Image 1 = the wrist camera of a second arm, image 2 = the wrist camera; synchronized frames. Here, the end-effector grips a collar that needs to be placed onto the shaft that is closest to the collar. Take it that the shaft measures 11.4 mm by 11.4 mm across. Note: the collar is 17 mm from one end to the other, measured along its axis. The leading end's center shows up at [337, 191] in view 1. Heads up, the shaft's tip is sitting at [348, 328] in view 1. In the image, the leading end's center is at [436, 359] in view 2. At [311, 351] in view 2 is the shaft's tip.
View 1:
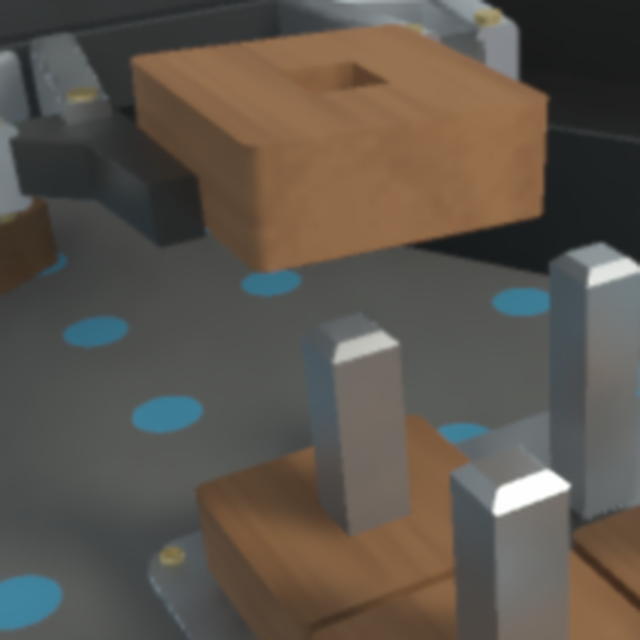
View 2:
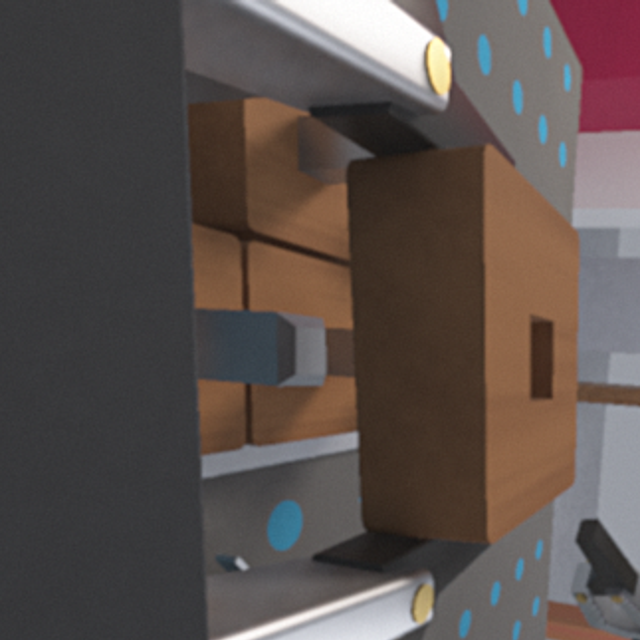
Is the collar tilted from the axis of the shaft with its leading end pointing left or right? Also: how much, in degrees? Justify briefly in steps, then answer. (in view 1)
Leading end at [337, 191]
10 mm back along its center line: [335, 126]
If it were straight, that would be at [331, 126]
The difference has a component of 3.8 px right
At about 7.01 px/mm, that's 3.8 / 7.01 = 0.5 mm
Its rear end leans asin(0.5 / 10) = 3° that way, so its leading end points left
So: Left, 3°
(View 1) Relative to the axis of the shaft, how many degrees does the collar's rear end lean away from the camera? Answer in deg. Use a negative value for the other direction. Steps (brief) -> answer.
Leading end at [337, 191]
10 mm back along its center line: [335, 126]
If it were straight, that would be at [331, 126]
The difference has a component of 0.5 px away from the camera
At about 2.39 px/mm, that's 0.5 / 2.39 = 0.2 mm
Its rear end leans asin(0.2 / 10) = 1° that way, so its leading end points toward the camera
So: 1
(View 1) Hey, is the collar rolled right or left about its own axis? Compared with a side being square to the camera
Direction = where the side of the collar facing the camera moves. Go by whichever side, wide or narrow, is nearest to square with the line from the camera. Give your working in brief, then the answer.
Across its leading end, its midline runs from [192, 218] to [467, 167]
Square to the camera, that would run from [182, 194] to [488, 189]
So it's rolled about 25° right
So: Right
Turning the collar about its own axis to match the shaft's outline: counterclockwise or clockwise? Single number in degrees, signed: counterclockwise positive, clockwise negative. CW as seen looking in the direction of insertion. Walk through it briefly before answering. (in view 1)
Across its leading end, its midline runs from [192, 218] to [467, 167]
Matched to the shaft, that would run from [192, 218] to [467, 167]
So it's rolled about 0°
So: 0
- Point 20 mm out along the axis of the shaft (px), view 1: [338, 209]
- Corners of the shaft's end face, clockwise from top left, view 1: [316, 325], [359, 312], [381, 331], [337, 344]
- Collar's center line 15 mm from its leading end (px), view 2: [528, 359]
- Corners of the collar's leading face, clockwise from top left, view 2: [343, 153], [488, 238], [490, 478], [360, 536]
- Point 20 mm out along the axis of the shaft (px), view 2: [420, 358]
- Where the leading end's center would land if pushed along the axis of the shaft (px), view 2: [311, 351]
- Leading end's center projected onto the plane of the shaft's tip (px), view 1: [349, 328]
